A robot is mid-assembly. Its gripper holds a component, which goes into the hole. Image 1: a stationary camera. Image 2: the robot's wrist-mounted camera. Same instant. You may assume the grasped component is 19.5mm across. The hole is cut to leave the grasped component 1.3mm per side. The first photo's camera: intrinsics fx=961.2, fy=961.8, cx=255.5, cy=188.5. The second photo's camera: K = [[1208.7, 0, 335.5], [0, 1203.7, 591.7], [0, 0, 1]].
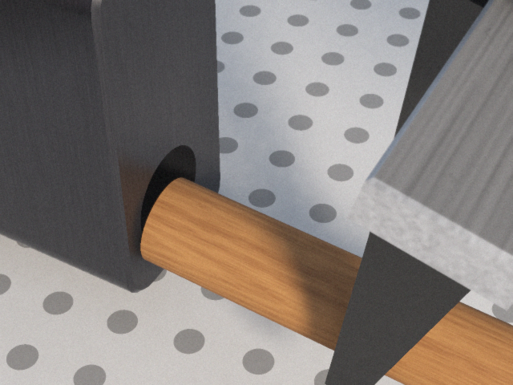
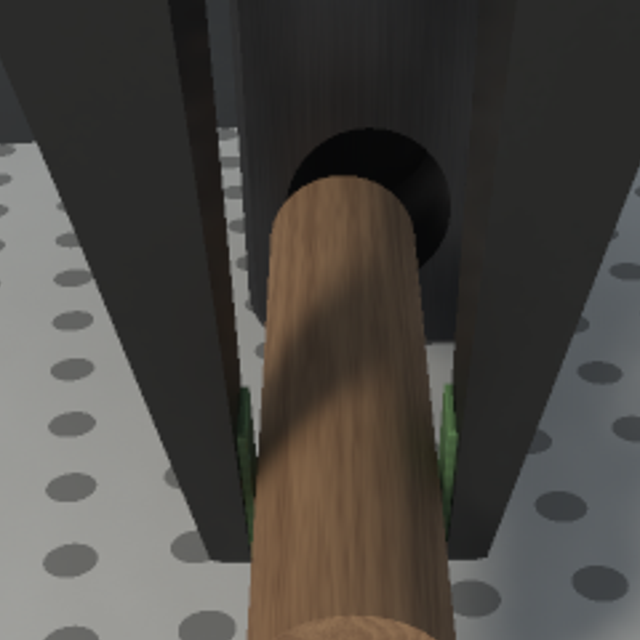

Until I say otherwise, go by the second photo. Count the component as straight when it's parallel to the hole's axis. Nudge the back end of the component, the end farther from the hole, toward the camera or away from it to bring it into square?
Toward the camera
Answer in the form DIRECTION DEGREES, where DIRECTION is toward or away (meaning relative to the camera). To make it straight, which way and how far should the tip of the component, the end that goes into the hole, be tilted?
away 5
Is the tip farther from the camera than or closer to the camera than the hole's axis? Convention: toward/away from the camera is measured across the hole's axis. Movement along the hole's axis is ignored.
farther
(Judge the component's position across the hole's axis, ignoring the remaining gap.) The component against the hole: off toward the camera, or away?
away
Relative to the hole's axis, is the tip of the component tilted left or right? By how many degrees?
0°
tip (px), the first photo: (165, 219)
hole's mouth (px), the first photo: (169, 193)
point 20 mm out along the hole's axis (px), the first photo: (250, 225)
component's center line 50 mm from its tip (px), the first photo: (376, 317)
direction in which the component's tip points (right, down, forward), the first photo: [-0.88, -0.39, 0.29]
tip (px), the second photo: (342, 243)
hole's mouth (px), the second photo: (368, 210)
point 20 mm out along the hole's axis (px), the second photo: (371, 278)
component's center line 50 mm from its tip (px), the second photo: (347, 481)
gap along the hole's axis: 1.0 mm
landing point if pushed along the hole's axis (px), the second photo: (342, 240)
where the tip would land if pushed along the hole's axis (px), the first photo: (161, 217)
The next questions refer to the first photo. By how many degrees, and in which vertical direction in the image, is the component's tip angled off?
3° up
